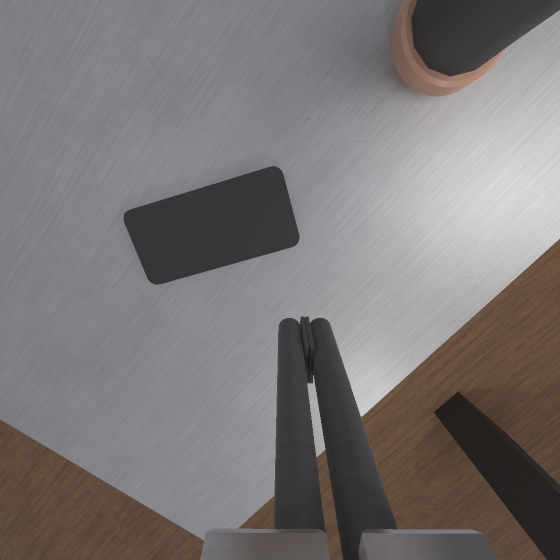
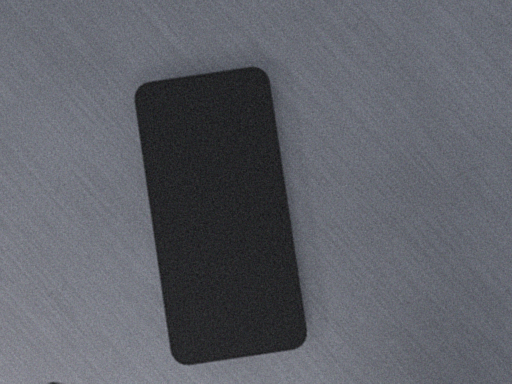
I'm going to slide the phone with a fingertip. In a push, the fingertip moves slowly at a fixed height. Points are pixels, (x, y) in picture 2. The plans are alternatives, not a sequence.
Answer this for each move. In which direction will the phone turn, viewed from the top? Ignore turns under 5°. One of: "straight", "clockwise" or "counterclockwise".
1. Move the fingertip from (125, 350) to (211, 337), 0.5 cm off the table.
counterclockwise
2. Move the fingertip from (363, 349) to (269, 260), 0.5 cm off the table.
clockwise
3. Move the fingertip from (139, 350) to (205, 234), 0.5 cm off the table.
counterclockwise
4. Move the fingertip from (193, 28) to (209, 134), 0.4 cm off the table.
straight
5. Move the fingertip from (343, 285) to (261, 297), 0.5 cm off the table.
clockwise
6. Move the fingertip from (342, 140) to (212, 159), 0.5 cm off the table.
counterclockwise
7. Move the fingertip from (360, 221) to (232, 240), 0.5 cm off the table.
clockwise
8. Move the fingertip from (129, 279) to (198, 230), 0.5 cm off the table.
straight
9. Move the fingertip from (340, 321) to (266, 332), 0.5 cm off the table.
clockwise
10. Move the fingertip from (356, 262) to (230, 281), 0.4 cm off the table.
clockwise
